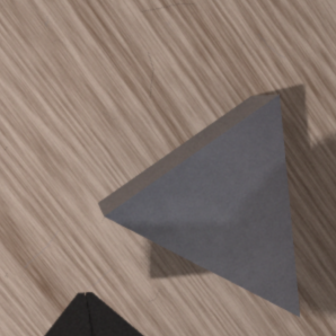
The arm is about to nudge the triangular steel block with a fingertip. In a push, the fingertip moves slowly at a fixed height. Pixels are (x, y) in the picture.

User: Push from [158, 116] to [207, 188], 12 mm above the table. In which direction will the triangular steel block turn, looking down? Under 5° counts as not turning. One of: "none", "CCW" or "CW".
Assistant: none

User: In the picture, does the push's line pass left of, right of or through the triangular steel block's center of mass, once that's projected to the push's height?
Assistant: Through it
